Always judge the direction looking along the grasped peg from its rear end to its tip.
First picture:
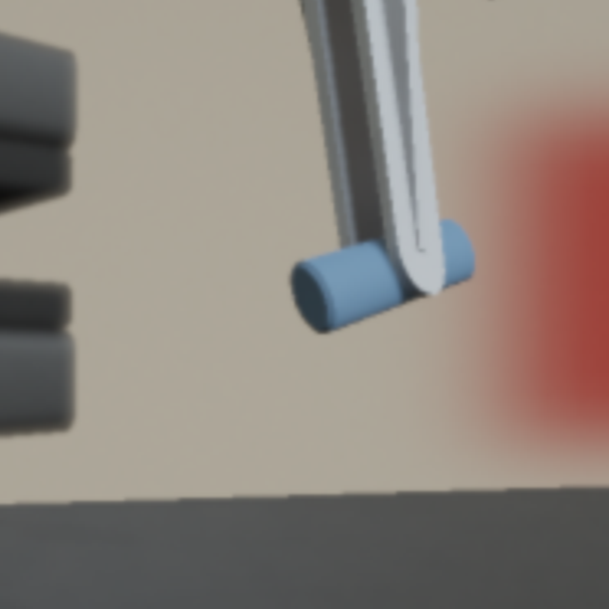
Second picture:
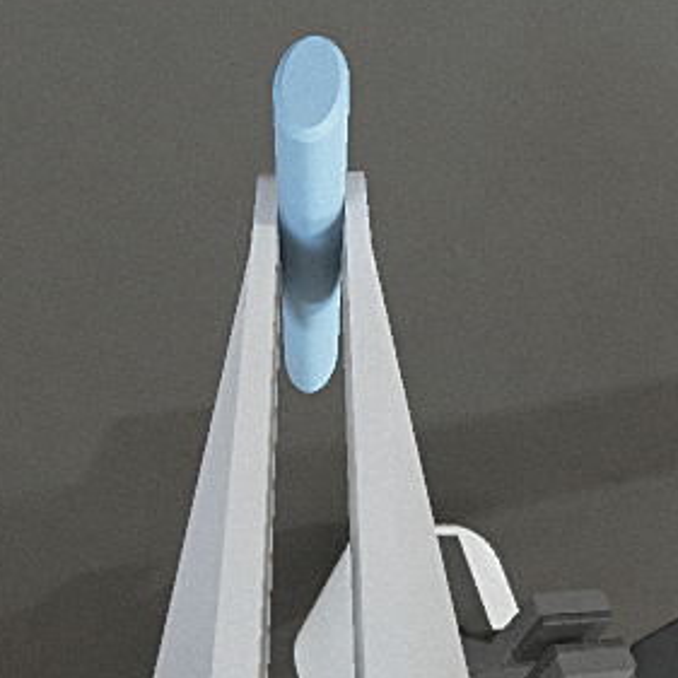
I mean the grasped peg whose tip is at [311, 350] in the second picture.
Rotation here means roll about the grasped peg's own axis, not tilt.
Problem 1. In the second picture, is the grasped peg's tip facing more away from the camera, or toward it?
away
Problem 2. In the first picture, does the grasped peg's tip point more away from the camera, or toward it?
toward
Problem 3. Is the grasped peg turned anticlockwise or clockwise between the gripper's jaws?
clockwise
